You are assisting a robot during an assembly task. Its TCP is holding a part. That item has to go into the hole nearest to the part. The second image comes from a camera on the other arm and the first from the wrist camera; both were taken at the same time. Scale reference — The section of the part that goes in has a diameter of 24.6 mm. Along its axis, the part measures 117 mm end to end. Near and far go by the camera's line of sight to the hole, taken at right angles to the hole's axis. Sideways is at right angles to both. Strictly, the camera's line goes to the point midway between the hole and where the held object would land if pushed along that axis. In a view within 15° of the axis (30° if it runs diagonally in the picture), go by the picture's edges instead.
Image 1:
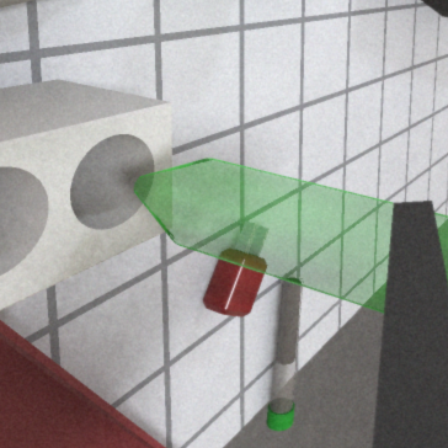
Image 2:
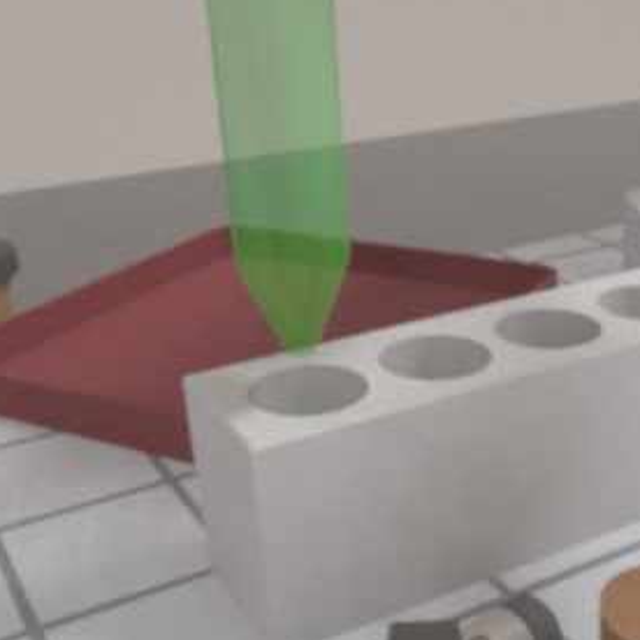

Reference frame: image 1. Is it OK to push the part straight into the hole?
Yes. It's lined up and straight, so guide it straight in.
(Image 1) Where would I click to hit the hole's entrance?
(115,181)
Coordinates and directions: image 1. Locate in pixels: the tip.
(142,185)
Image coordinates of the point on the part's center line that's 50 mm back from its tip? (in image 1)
(282,225)
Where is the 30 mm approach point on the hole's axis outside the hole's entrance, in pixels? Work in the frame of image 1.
(191,203)
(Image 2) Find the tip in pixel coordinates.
(300,352)
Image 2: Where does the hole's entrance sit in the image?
(308,389)
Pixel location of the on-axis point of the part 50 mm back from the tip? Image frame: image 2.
(281,128)
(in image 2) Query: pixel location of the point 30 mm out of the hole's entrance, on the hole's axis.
(297,265)
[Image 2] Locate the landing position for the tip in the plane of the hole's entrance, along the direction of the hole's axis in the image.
(304,391)
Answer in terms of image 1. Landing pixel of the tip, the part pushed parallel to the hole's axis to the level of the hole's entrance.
(118,178)
